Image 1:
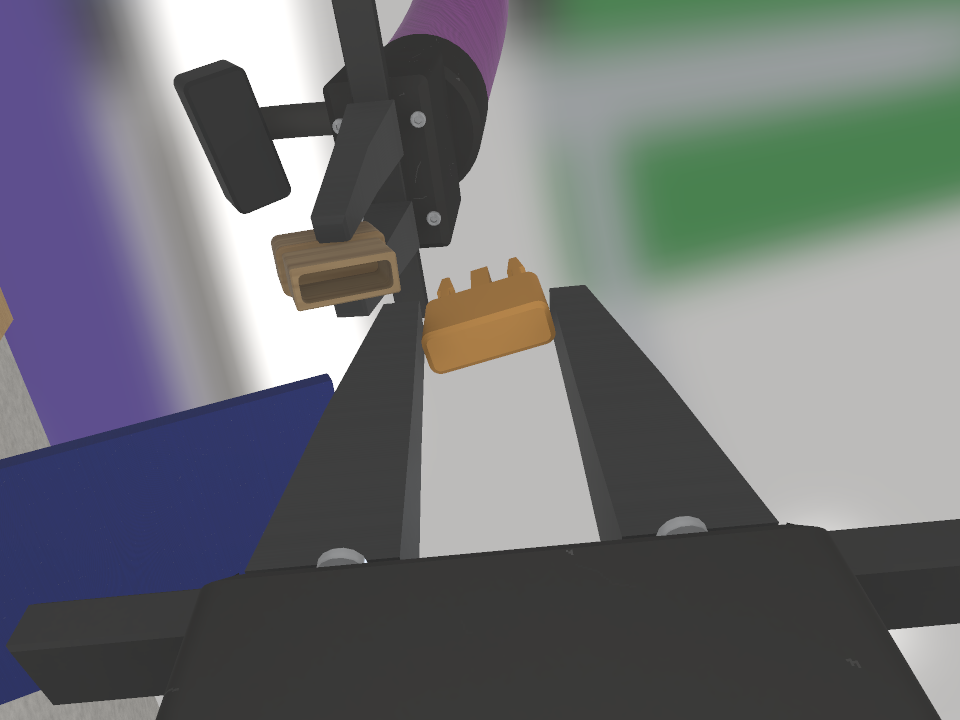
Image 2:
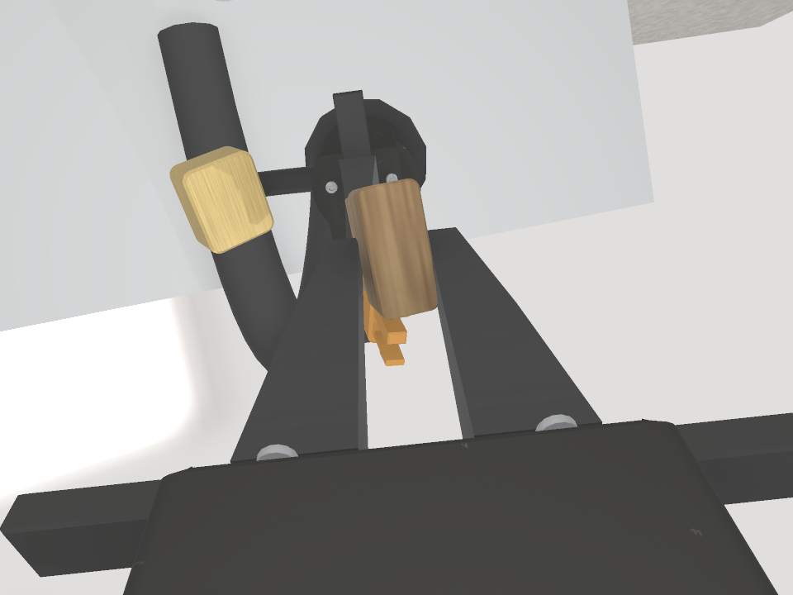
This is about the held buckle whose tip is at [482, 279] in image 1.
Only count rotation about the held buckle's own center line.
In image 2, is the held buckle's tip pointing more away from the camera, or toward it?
Toward
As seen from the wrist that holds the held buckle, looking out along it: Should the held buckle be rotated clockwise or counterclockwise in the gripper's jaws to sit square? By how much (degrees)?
12 deg clockwise
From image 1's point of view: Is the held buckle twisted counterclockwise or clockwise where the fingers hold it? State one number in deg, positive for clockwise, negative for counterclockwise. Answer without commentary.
-12
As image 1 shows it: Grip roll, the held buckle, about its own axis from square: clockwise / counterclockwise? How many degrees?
12 deg counterclockwise
